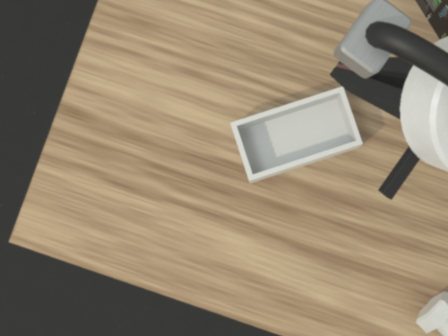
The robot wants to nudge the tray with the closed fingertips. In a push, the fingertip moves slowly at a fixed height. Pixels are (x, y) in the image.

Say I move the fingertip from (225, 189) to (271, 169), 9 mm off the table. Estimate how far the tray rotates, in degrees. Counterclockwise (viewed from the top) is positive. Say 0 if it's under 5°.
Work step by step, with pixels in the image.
In the image, it goes mostly right.
The center of mass is at (295, 136).
The push's line passes below the center of mass.
Pushing right, below the center of mass, turns it counterclockwise.
Answer: 16
